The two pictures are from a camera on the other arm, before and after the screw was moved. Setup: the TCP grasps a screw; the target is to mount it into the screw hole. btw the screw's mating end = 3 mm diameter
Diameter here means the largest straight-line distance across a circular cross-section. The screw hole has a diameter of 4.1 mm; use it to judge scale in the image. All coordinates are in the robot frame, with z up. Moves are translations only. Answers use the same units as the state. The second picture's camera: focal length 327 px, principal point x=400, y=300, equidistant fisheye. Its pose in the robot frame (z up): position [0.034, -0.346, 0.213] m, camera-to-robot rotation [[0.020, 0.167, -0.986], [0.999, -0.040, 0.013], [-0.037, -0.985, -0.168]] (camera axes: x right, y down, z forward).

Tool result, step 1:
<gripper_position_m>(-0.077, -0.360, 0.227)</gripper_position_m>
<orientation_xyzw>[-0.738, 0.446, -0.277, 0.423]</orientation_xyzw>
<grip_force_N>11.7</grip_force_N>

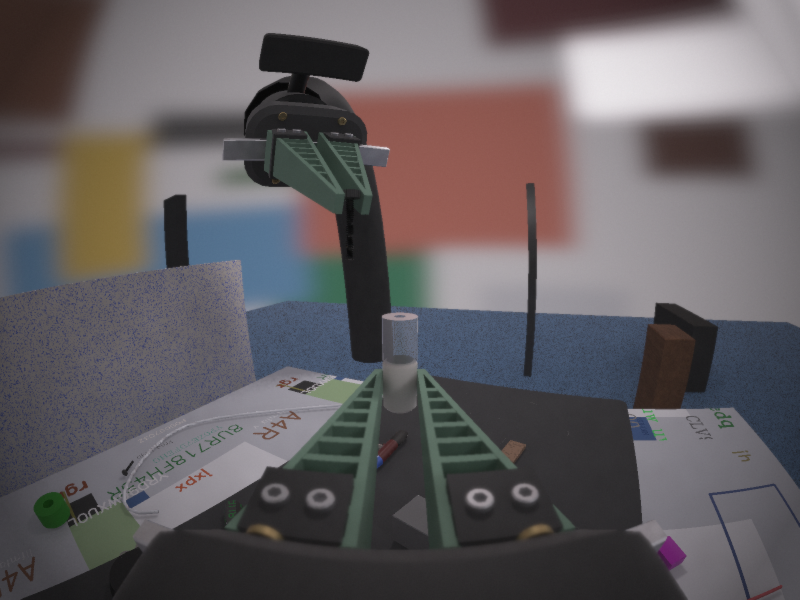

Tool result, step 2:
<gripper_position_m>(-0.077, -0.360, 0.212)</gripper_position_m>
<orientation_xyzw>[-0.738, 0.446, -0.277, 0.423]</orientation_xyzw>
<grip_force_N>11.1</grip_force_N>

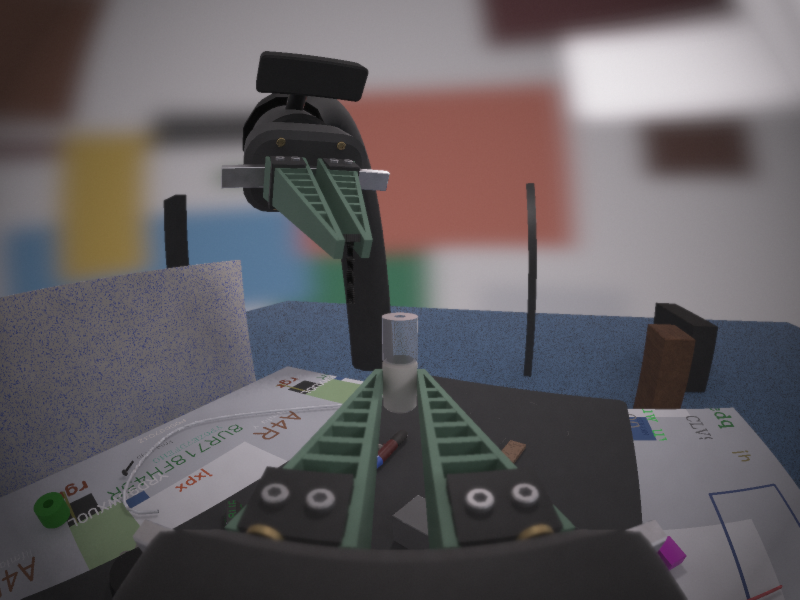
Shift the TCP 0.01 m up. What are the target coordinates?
(-0.077, -0.360, 0.222)
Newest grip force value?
11.1 N
